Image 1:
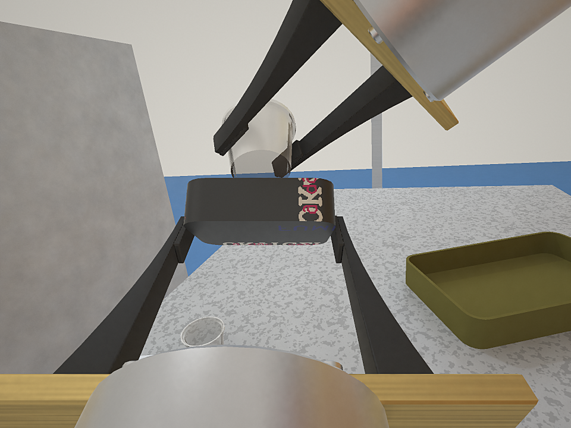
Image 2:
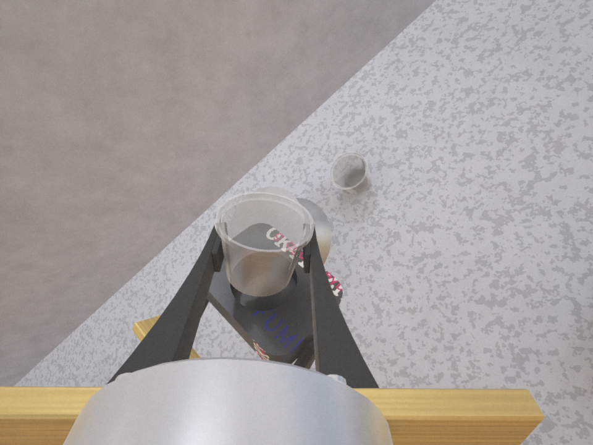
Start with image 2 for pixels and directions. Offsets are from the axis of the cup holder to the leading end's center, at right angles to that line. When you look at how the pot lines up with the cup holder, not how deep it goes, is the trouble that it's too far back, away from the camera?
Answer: No
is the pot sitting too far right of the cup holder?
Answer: no
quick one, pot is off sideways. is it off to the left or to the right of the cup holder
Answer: to the left
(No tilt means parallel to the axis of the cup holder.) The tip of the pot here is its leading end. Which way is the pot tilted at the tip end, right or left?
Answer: Left
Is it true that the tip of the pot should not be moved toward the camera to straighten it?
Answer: Yes
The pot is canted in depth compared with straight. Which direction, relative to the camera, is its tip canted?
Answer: Toward the camera
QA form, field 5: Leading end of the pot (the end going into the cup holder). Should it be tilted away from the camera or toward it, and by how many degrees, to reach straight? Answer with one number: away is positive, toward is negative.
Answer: 13°
